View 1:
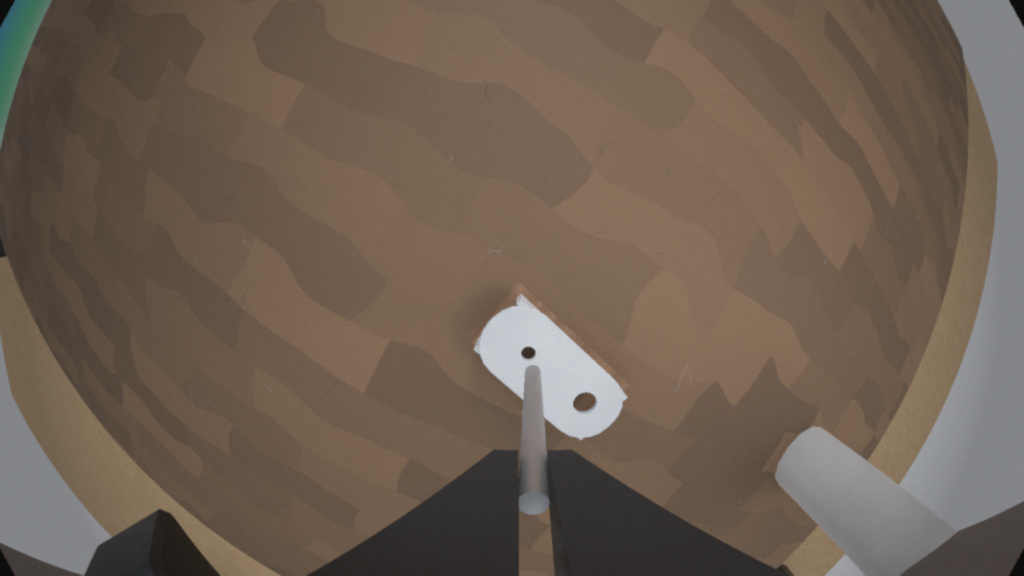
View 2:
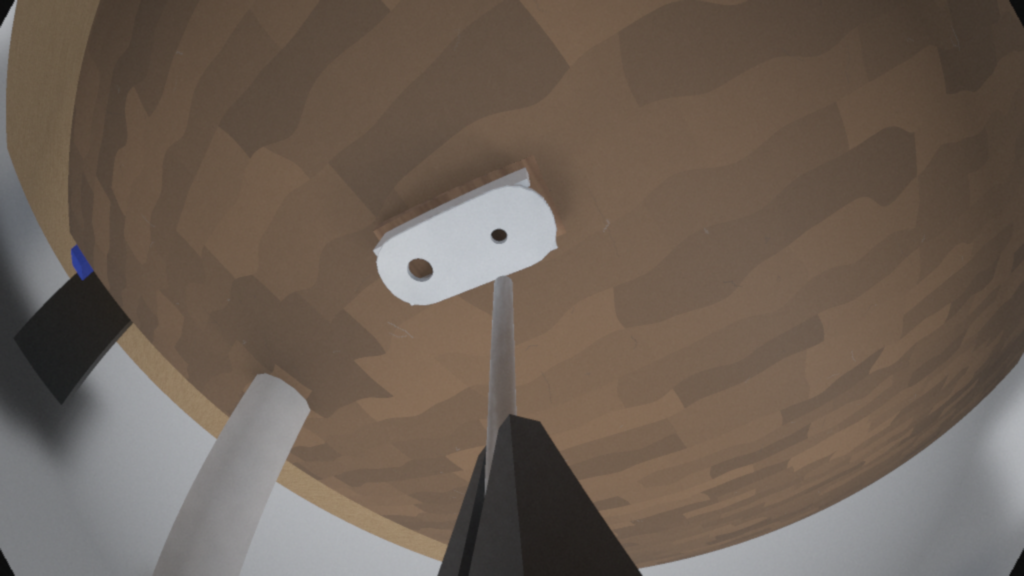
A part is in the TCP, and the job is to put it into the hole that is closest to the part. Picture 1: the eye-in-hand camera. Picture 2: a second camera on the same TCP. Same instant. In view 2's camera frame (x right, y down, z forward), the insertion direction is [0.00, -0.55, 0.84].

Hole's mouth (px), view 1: (528, 353)
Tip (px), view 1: (532, 372)
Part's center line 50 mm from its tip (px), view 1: (533, 448)
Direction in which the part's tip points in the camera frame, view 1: [0.05, -0.12, 0.99]
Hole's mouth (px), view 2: (499, 236)
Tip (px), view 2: (503, 283)
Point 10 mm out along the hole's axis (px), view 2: (498, 248)
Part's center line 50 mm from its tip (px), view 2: (502, 411)
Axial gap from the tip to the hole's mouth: 31 mm
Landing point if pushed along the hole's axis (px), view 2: (505, 240)
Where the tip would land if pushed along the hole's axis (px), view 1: (529, 347)
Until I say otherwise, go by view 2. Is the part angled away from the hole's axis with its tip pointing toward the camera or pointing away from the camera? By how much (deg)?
Away, 2°
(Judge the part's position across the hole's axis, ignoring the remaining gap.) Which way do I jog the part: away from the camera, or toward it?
toward
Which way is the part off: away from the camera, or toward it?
away
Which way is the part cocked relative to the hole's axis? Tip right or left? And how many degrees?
Left, 1°
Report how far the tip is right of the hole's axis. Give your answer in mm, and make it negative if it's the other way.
2
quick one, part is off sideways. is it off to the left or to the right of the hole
to the right
